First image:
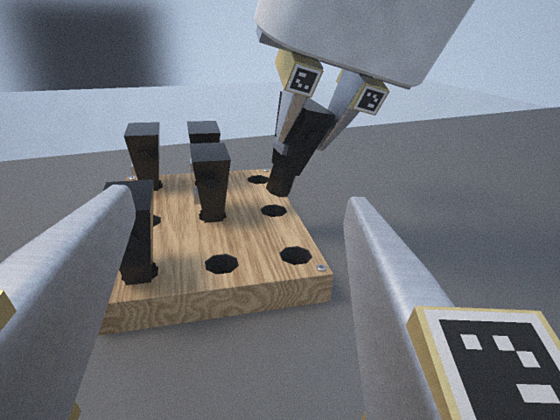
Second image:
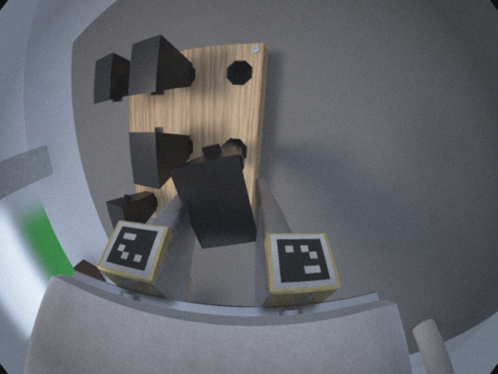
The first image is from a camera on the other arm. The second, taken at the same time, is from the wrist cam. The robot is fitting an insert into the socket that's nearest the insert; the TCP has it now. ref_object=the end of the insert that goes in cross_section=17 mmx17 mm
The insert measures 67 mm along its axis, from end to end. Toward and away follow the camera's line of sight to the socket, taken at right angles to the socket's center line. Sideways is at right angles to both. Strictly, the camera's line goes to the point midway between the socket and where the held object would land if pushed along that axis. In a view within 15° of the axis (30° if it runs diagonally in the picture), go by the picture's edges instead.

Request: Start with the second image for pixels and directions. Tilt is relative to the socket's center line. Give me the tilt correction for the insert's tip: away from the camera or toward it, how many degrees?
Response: Toward the camera, 10.0°
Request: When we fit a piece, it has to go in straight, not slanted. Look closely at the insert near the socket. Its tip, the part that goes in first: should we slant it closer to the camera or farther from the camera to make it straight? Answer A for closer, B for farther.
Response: A
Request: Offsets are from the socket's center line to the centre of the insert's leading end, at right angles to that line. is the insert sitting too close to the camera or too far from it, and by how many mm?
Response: too close to the camera, 2 mm
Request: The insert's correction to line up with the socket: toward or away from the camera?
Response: Away
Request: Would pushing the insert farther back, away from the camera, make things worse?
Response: No
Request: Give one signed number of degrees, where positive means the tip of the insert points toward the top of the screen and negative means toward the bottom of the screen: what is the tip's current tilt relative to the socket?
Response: 11.6
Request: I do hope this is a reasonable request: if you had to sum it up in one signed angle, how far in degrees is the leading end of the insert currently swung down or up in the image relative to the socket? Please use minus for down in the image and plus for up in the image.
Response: +11.6°
